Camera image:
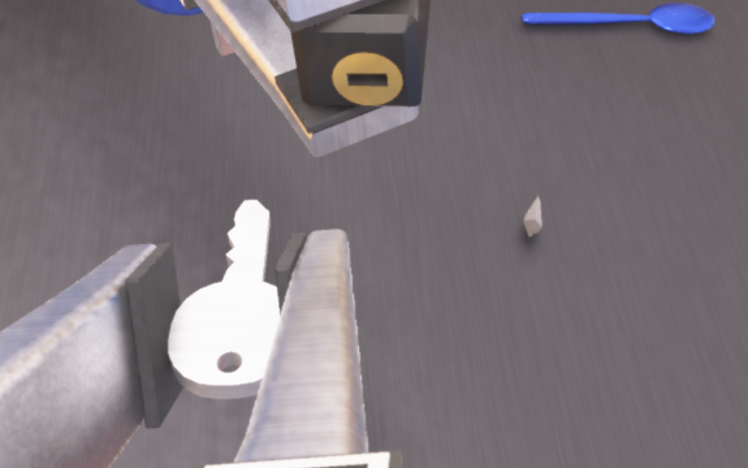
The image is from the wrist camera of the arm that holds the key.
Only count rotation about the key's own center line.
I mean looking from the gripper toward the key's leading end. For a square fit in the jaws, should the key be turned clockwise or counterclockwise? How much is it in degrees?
counterclockwise, 6°

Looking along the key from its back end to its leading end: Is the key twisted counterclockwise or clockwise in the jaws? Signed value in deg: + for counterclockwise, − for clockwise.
-6
